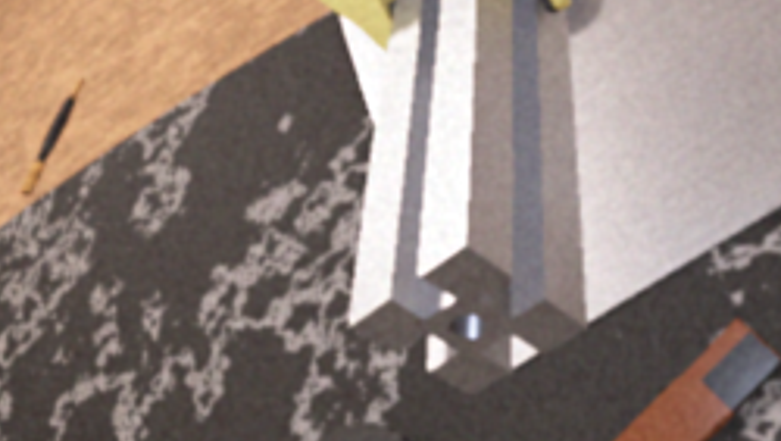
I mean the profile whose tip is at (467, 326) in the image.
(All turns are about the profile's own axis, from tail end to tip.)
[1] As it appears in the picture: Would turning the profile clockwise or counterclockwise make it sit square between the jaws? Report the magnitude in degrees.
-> clockwise, 14.2°
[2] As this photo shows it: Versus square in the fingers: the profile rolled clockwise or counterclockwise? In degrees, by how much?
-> counterclockwise, 14.2°
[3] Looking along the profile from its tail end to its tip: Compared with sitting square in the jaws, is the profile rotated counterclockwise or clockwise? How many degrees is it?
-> clockwise, 14.2°
